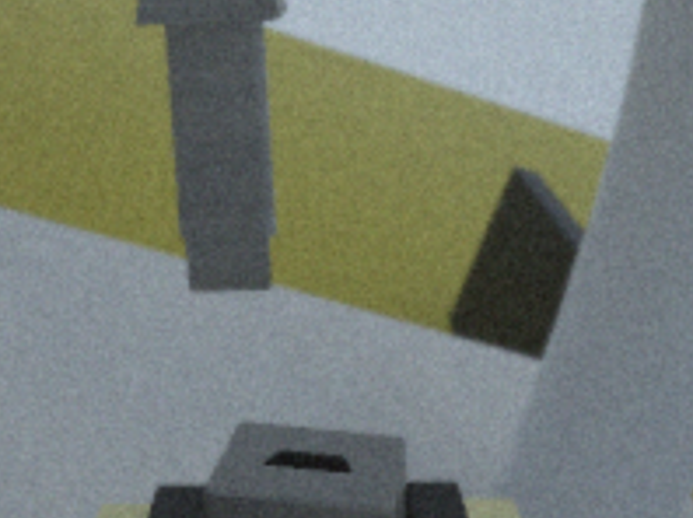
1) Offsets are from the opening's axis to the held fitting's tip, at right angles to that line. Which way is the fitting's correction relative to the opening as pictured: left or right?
Right

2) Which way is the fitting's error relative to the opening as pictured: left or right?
Left

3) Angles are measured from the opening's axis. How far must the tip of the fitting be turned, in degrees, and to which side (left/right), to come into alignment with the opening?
2 degrees, left

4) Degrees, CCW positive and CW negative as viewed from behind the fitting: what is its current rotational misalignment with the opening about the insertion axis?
8°

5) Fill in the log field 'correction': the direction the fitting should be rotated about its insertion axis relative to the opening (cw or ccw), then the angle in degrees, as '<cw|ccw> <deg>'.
cw 8

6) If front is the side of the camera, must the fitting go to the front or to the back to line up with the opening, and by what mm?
To the front, 2.5 mm.

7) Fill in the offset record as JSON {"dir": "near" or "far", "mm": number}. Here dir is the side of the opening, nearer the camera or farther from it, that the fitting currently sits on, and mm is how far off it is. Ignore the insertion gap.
{"dir": "far", "mm": 2.5}

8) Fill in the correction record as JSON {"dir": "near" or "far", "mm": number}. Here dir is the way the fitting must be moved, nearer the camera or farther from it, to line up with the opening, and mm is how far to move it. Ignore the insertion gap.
{"dir": "near", "mm": 2.5}
